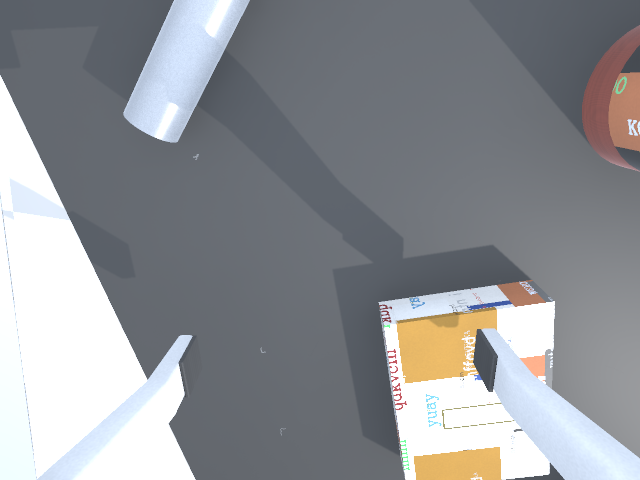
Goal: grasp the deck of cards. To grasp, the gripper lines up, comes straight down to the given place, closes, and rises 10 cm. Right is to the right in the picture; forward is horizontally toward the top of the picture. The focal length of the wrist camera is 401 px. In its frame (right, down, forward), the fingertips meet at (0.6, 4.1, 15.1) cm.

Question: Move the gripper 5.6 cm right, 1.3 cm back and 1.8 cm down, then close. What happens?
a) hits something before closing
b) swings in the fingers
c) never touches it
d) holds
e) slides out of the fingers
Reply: d

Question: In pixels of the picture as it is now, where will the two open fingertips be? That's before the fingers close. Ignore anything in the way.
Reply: (344, 352) and (588, 347)

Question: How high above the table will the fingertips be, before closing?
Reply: 1.1 cm
